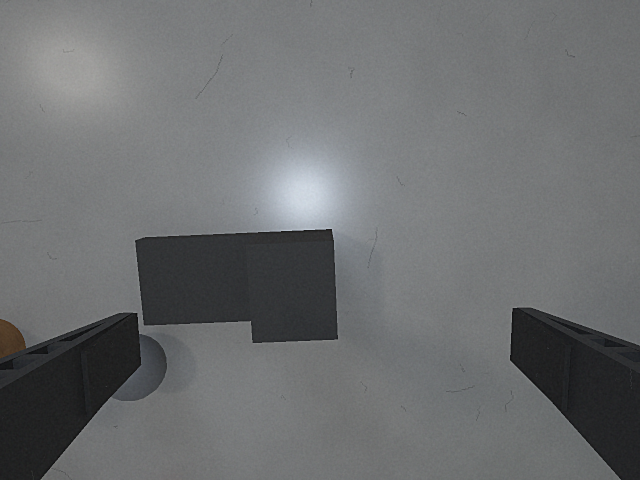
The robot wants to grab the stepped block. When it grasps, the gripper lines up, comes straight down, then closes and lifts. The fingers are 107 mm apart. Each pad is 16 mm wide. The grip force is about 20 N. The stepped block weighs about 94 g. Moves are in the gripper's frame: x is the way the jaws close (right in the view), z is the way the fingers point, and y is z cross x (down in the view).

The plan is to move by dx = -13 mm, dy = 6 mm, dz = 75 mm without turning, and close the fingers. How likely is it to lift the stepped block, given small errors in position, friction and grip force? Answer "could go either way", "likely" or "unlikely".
likely

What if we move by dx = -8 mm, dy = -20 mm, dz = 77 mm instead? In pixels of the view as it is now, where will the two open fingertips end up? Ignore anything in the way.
(186, 236) and (423, 232)

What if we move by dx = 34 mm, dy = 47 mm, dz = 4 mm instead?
(263, 477) and (607, 474)

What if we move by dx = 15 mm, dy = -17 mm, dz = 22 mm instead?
(207, 264) and (532, 259)

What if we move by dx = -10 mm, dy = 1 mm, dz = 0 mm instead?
(104, 341) and (475, 336)

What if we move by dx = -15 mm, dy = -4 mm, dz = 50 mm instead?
(150, 284) and (420, 280)

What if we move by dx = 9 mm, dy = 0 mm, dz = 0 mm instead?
(169, 338) and (540, 333)

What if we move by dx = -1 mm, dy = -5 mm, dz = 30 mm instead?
(170, 294) and (475, 289)

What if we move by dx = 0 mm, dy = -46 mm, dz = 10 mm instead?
(141, 177) and (504, 171)
